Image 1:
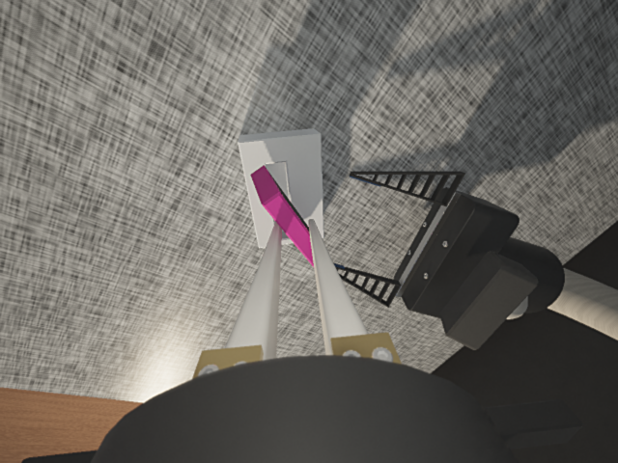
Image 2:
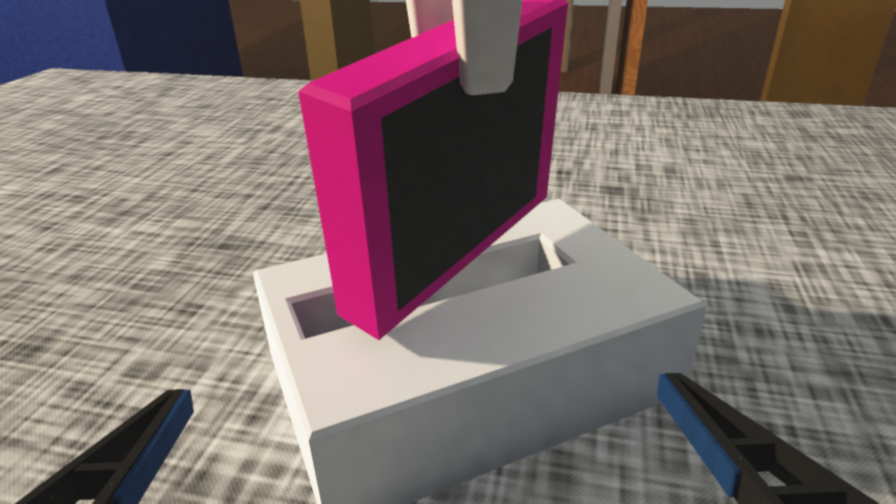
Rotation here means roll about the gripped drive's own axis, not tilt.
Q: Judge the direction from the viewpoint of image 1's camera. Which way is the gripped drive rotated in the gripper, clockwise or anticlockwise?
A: Anticlockwise
